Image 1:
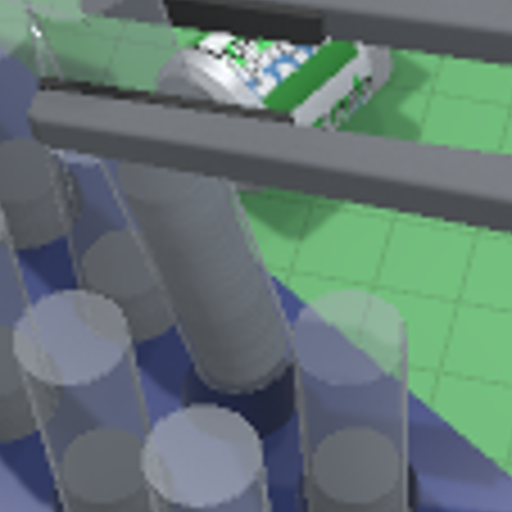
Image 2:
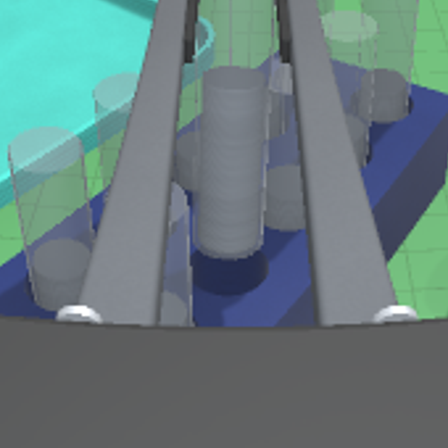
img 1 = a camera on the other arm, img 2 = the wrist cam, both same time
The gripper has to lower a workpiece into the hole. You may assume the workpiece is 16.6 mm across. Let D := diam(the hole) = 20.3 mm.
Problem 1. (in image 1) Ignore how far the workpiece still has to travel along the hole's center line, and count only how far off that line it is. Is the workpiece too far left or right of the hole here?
right
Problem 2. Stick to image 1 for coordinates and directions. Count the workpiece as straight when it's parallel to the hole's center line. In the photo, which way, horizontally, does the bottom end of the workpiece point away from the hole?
Right
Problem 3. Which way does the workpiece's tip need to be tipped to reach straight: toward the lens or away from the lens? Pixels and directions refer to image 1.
Away from the lens, by 6.1°.
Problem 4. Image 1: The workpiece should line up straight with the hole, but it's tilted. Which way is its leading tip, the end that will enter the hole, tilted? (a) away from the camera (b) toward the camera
b
